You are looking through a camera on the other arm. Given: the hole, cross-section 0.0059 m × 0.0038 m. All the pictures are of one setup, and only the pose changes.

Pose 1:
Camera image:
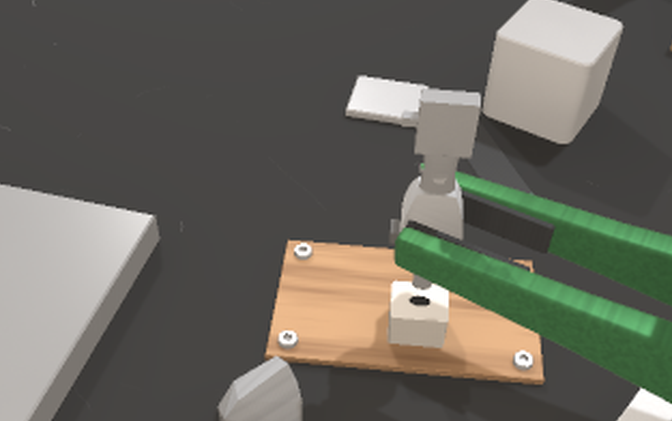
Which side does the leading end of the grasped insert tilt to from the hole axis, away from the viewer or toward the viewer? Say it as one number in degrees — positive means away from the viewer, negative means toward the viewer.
0
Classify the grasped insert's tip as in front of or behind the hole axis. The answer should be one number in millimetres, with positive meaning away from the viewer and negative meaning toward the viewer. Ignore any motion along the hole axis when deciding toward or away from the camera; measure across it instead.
0.2
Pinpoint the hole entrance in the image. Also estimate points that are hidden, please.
(420, 301)
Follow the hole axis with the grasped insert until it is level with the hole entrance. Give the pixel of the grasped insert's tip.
(419, 300)

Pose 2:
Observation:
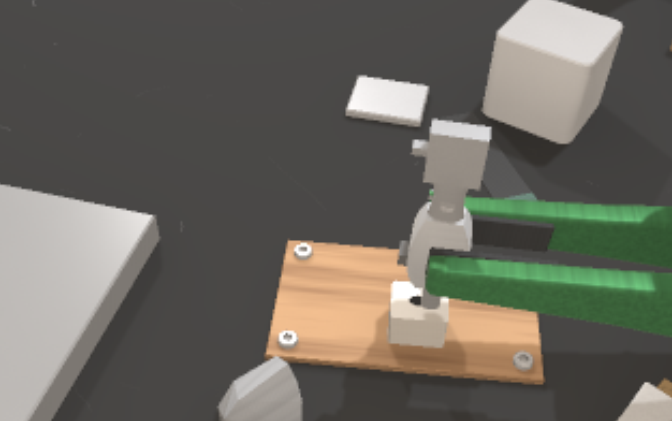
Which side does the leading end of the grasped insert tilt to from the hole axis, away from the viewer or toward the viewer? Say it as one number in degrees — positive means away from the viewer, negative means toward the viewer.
2
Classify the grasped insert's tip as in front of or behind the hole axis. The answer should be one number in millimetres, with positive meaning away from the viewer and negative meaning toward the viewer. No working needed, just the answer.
-2.6
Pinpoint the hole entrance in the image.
(420, 301)
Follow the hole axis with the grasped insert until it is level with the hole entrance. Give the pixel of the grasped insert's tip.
(429, 309)

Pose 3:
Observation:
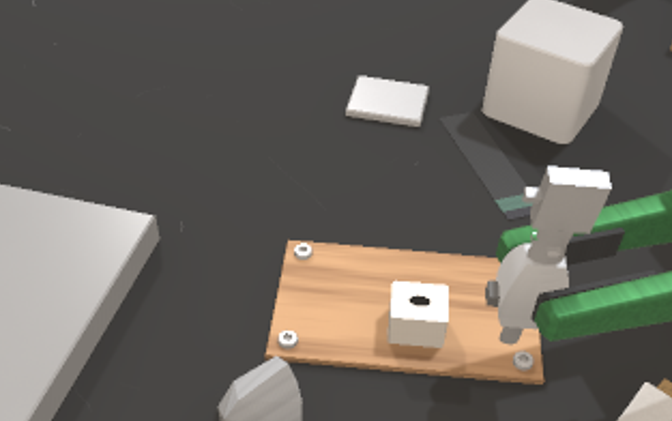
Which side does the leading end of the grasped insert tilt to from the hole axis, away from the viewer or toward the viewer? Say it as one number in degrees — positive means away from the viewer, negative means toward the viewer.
4
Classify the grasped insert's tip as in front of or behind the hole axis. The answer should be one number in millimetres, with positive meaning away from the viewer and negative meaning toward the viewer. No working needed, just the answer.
-6.9
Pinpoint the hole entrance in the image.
(420, 301)
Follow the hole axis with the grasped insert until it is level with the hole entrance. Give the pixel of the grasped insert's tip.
(508, 340)

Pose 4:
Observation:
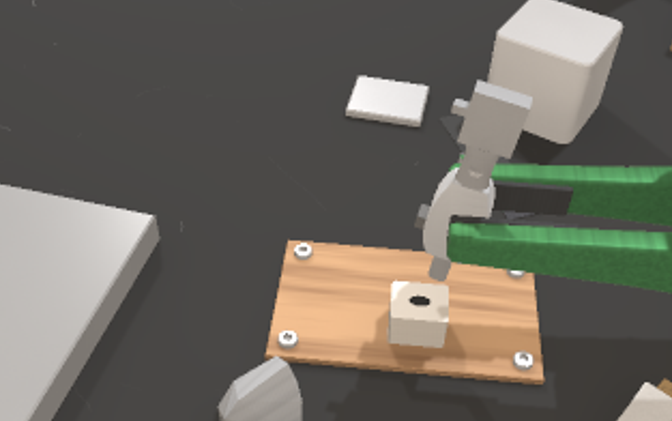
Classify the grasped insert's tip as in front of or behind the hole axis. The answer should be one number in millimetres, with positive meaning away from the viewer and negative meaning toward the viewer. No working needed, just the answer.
4.8
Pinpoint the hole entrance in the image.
(420, 301)
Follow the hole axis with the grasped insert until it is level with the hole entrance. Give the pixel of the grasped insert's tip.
(434, 290)

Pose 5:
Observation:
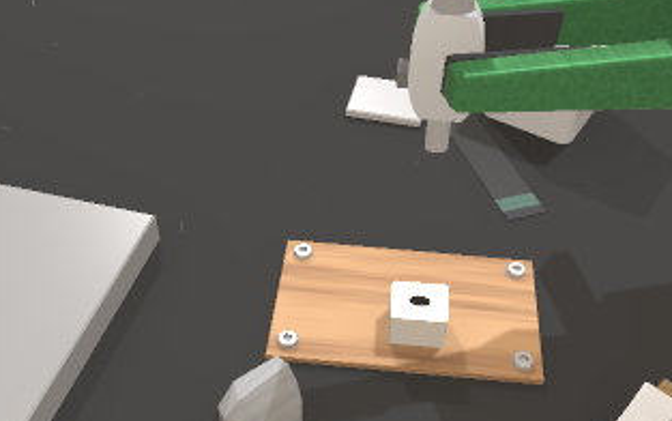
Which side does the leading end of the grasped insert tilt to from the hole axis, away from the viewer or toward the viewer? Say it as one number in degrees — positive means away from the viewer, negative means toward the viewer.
1
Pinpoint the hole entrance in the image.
(420, 301)
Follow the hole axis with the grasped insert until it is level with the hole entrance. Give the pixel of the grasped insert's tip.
(413, 300)
